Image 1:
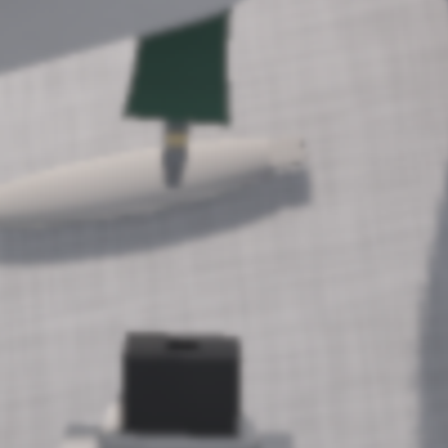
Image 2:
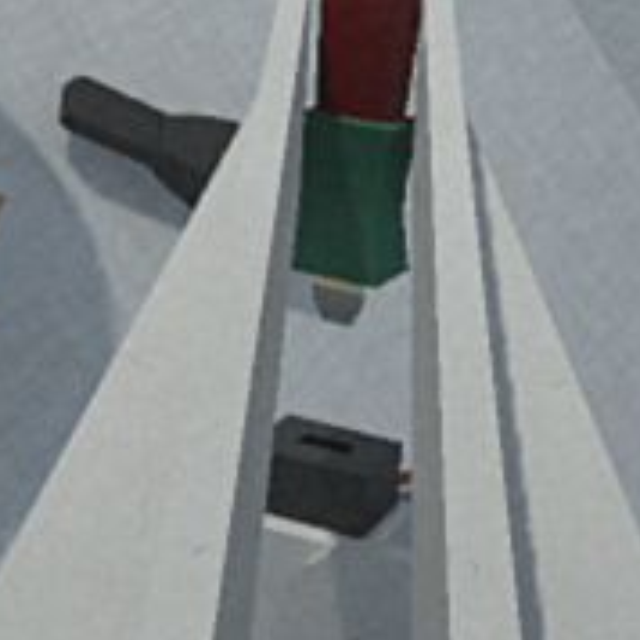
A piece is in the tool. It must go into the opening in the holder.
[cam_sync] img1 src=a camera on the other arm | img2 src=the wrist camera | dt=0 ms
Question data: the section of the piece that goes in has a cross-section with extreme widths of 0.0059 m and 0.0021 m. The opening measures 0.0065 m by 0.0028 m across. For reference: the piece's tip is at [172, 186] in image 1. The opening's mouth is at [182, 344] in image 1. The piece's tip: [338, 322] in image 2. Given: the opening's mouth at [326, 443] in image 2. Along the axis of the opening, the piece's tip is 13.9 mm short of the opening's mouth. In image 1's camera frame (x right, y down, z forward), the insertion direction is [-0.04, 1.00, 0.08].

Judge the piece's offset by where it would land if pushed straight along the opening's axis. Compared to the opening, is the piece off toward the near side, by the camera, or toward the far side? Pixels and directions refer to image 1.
Toward the near side, 0.8 mm.
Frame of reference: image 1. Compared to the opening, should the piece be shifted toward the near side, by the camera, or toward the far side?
Toward the far side, 0.8 mm.
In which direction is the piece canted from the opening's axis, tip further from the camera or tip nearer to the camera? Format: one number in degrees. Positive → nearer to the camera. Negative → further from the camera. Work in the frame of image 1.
0
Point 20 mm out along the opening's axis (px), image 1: [191, 115]
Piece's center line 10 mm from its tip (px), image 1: [181, 71]
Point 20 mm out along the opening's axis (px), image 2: [341, 261]
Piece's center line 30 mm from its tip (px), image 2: [366, 42]
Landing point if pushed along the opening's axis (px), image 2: [327, 450]
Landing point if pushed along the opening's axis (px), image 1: [166, 345]
